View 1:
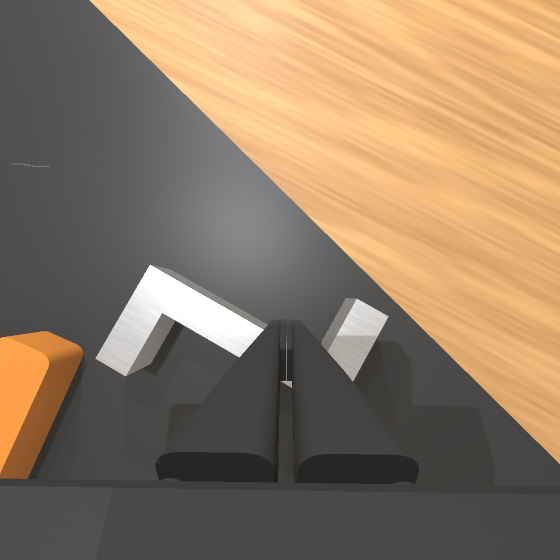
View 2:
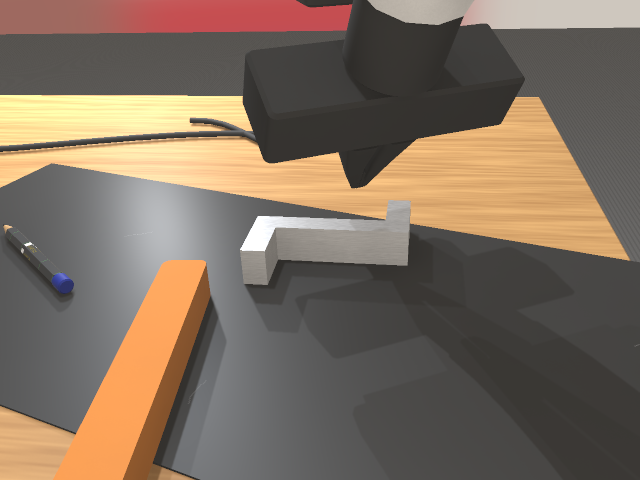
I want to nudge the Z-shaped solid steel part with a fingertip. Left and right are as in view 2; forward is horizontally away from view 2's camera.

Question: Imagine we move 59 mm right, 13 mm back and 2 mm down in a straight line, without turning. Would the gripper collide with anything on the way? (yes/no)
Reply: no
